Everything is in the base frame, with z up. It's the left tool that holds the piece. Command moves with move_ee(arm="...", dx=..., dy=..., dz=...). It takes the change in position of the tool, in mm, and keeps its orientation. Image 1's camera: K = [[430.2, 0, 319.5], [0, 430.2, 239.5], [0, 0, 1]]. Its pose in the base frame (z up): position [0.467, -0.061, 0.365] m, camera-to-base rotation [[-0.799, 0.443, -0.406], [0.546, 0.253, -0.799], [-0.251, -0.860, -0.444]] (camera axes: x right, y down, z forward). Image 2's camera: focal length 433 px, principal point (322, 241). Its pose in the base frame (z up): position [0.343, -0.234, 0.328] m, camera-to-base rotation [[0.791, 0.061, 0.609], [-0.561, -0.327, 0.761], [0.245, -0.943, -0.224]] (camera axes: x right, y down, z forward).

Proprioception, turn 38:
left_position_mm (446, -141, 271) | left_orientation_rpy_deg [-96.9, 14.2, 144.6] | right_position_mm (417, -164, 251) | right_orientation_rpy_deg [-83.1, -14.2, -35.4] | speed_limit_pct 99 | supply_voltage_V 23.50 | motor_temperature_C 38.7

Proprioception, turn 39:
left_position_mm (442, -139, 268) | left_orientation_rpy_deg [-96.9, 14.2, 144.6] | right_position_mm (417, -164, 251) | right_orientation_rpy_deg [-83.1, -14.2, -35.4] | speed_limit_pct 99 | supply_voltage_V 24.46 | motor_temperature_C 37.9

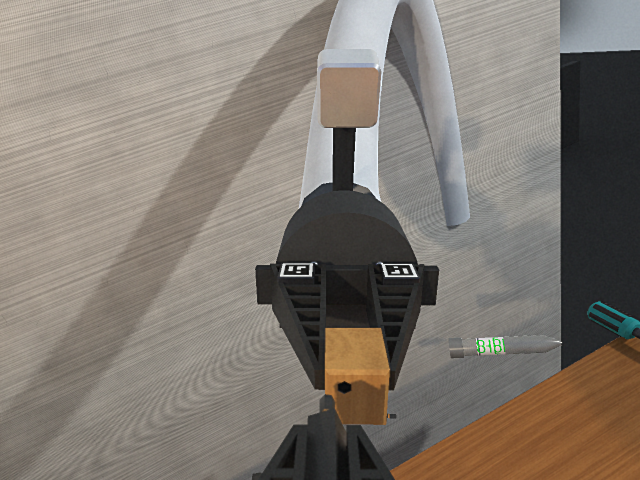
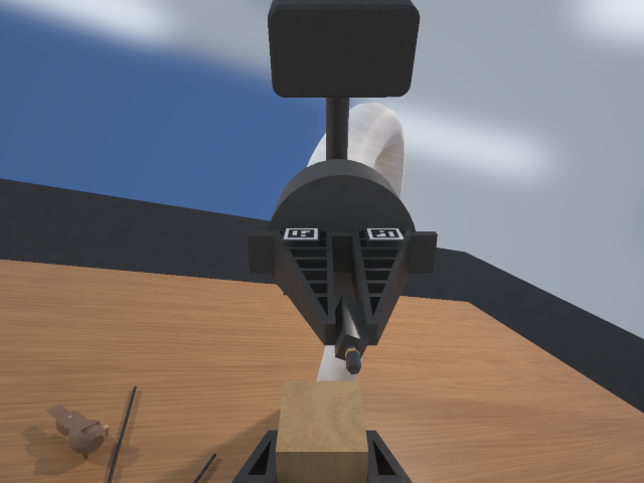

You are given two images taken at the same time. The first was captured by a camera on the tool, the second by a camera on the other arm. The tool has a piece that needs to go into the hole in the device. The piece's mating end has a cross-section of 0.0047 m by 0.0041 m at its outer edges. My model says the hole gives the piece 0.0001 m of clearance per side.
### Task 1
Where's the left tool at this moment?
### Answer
(442, -139, 268)
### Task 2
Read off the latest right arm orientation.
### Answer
[-83.1, -14.2, -35.4]
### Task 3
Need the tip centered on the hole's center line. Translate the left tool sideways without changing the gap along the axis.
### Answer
move_ee(arm="left", dx=-4, dy=3, dz=-4)
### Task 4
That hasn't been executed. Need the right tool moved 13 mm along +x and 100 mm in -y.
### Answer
move_ee(arm="right", dx=13, dy=-100, dz=0)
